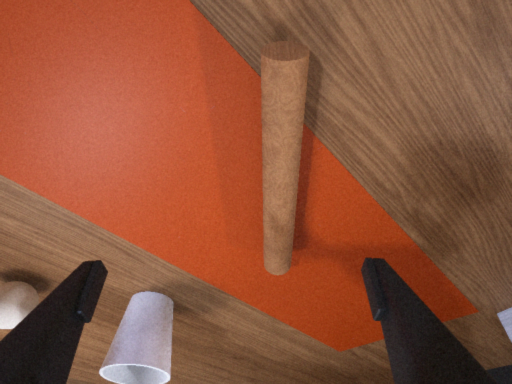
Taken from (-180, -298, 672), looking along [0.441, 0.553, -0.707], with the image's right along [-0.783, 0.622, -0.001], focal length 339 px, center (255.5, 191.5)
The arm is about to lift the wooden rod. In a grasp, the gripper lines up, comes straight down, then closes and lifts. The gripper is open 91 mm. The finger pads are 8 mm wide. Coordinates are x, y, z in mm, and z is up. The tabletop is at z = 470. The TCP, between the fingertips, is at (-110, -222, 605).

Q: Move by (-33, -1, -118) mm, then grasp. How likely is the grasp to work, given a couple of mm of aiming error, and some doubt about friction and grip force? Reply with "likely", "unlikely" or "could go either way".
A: could go either way

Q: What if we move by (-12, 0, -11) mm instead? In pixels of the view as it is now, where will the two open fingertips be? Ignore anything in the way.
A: (133, 228) and (386, 226)
